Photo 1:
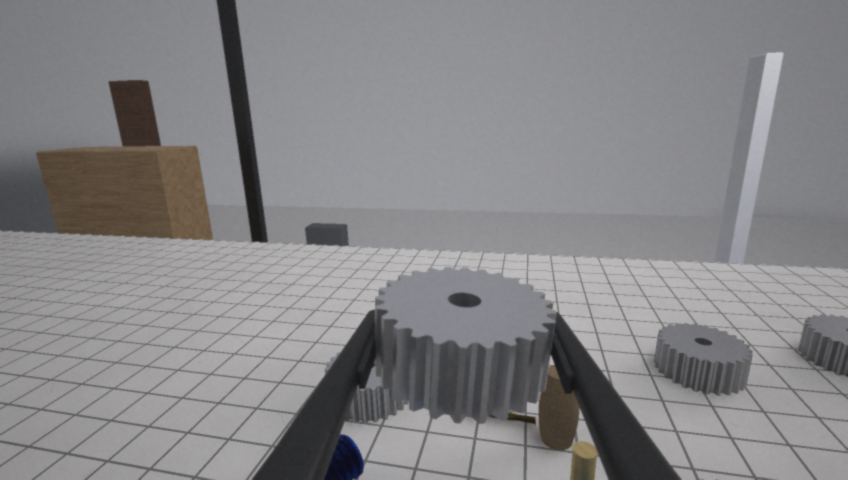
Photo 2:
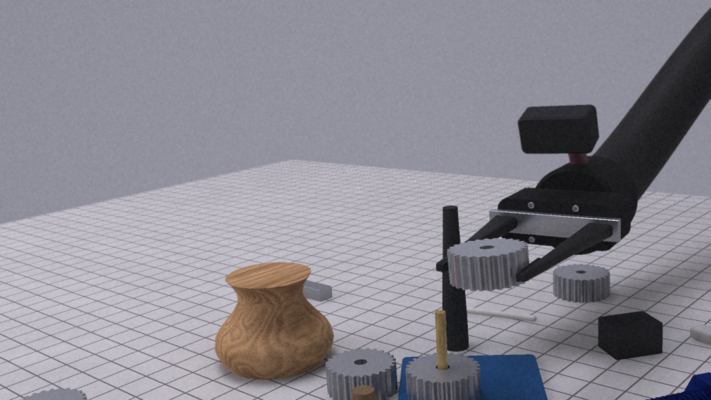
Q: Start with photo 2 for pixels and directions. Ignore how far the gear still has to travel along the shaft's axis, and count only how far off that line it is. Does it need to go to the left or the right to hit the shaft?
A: left

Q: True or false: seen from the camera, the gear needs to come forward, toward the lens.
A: False

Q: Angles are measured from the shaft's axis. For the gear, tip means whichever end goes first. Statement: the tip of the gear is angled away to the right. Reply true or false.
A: true

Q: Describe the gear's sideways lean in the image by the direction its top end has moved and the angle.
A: Left, 3°

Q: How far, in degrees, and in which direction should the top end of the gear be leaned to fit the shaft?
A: 3° to the right

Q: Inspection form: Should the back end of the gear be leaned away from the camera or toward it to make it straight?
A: The back end should be leaned 3° toward the camera.

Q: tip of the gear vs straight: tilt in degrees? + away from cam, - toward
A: -3°
